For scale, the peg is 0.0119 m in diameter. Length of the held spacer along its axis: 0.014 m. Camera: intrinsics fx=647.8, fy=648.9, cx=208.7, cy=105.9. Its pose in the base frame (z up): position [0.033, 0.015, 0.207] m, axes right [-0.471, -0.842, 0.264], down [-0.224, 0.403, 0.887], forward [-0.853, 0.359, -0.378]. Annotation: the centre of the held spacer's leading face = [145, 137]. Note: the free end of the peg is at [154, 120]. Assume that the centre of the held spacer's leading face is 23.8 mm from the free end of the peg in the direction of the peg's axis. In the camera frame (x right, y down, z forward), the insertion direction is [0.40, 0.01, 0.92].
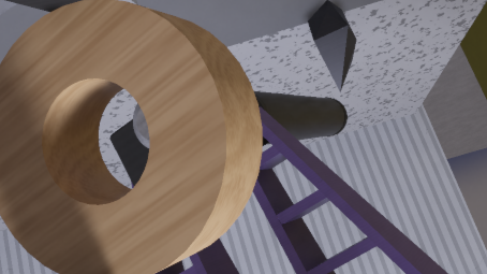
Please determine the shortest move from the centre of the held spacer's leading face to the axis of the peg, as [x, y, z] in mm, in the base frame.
[1.5, 9.4, -6.3]
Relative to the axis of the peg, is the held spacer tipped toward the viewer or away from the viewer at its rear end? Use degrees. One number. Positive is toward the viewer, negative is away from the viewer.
0
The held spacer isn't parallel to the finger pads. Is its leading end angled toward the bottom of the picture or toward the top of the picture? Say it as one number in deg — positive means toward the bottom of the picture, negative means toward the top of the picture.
0
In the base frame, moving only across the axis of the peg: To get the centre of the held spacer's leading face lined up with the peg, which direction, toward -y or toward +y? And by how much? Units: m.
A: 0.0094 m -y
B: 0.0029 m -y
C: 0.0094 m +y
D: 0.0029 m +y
C
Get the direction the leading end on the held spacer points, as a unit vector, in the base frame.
[-0.97, 0.01, -0.24]
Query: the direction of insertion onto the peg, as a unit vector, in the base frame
[-0.97, 0.00, -0.23]
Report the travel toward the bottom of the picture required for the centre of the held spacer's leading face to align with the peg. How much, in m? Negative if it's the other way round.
-0.0027
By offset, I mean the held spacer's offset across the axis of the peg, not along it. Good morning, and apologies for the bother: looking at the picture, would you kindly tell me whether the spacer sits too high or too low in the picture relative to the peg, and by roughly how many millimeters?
Too low, by 2.7 mm
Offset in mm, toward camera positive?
11.1 mm
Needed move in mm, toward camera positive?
-11.1 mm
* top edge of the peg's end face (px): [153, 100]
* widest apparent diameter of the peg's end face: 41 px
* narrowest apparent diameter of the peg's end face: 36 px
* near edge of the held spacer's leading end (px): [262, 132]
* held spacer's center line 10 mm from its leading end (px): [110, 140]
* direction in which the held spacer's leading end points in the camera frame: [0.39, 0.00, 0.92]
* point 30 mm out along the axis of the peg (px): [60, 122]
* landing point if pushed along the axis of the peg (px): [207, 133]
